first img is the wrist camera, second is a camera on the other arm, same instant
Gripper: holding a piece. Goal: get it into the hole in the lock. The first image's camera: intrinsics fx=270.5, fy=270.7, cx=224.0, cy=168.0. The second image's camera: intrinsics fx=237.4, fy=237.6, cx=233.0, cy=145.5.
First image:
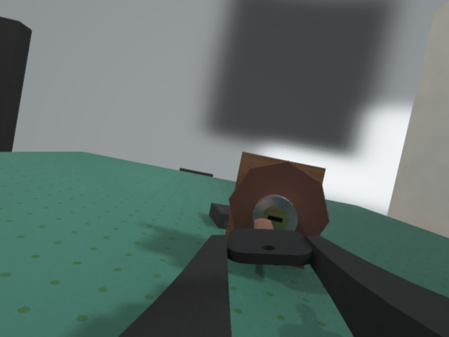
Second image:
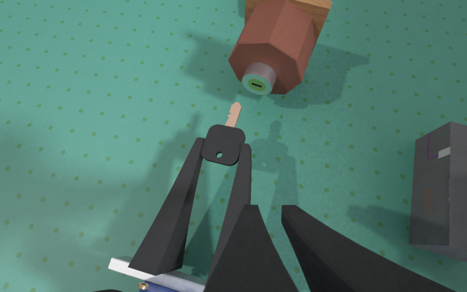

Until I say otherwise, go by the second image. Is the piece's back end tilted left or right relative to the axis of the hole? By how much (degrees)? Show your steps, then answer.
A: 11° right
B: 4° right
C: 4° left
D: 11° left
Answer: Tip at (237, 103)
30 mm back along its center line: (223, 143)
If it were straight, that would be at (220, 142)
The difference has a component of 3.0 px right
At about 1.61 px/mm, that's 3.0 / 1.61 = 1.9 mm
Its back end leans asin(1.9 / 30) = 4° that way, so its tip points left
Answer: B
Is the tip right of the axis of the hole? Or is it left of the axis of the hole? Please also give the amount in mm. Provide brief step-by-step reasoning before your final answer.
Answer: Tip at (237, 103), hole at (256, 85)
Gap along the axis ≈ 18.7 mm
Pushed straight in, it lands at (247, 80)
Its miss has a component of 10.3 px left
Scale that way ≈ 1.45 px/mm
Offset = 10.3 / 1.45 = 7.1 mm
Answer: left, 7.1 mm
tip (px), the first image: (261, 220)
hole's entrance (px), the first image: (275, 218)
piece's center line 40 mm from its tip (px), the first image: (269, 255)
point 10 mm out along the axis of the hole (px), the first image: (276, 223)
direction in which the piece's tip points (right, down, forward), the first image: [0.08, -0.05, 1.00]
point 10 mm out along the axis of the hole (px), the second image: (251, 96)
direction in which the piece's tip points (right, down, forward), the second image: [0.30, -0.90, 0.32]
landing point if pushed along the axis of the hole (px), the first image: (261, 212)
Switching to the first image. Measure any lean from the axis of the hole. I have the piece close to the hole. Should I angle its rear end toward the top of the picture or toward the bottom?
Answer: Top
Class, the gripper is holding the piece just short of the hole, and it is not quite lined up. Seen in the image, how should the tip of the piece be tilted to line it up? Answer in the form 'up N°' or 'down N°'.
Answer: down 2°
